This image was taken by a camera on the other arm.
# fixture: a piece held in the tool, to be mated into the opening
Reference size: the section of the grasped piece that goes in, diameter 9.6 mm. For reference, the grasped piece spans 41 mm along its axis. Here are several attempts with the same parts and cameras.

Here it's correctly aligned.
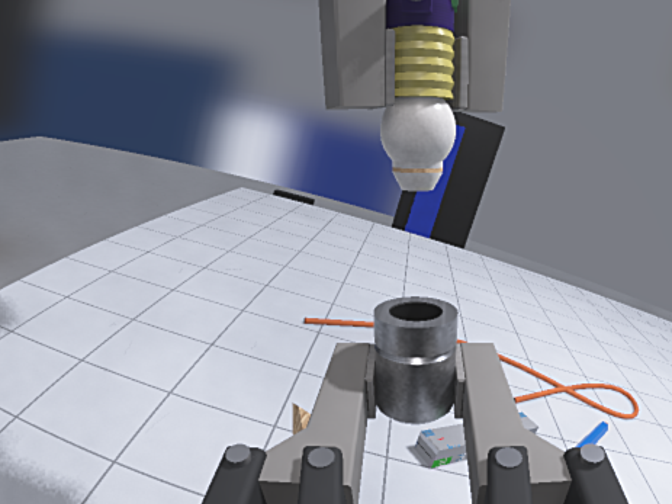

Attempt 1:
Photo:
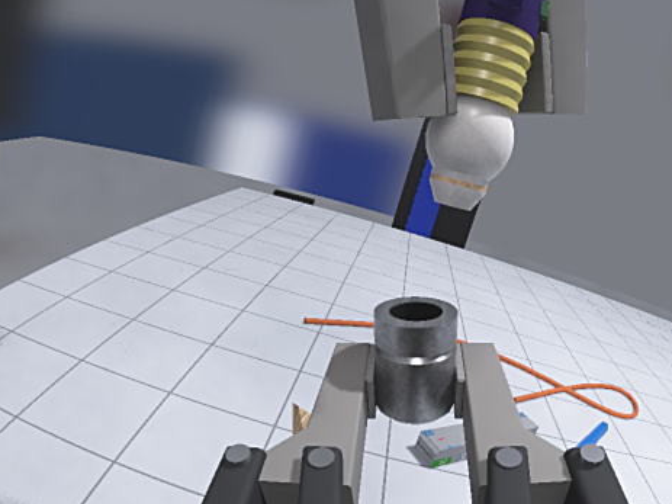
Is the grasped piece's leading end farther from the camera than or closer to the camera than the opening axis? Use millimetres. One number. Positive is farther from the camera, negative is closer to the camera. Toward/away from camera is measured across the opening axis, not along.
-14
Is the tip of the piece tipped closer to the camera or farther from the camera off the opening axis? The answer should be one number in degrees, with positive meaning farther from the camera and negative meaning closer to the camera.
-6
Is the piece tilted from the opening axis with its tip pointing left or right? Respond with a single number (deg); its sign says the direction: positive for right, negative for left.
-13

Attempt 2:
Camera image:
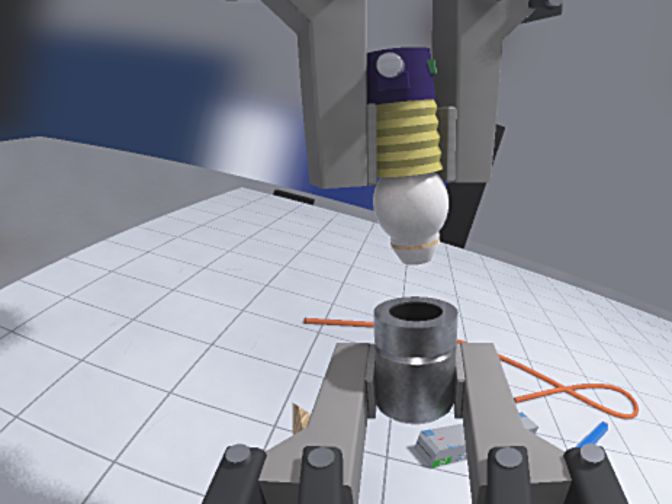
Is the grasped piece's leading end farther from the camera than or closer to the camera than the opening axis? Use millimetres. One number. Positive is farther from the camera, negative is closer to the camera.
-1
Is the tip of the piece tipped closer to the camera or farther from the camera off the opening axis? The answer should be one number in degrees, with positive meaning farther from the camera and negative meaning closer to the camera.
3
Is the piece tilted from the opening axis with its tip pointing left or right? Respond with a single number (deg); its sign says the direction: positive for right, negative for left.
6

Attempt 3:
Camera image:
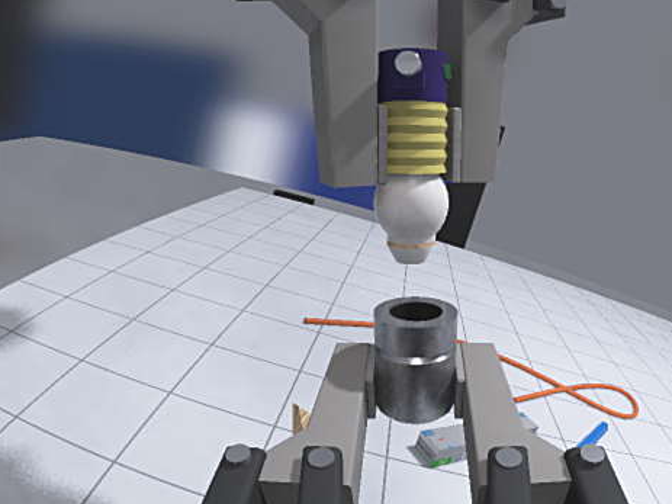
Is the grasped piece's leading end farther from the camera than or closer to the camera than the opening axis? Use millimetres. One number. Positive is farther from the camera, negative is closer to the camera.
-1
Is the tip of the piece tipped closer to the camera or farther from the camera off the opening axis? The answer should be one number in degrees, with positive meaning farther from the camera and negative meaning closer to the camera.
0
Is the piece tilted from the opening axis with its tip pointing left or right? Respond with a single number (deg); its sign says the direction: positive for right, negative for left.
0
